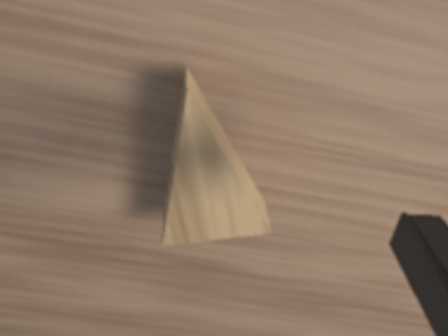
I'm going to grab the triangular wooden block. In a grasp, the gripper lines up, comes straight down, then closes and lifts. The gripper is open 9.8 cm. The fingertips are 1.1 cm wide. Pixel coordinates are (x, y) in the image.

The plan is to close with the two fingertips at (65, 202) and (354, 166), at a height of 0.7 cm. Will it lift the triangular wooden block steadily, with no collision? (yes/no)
yes
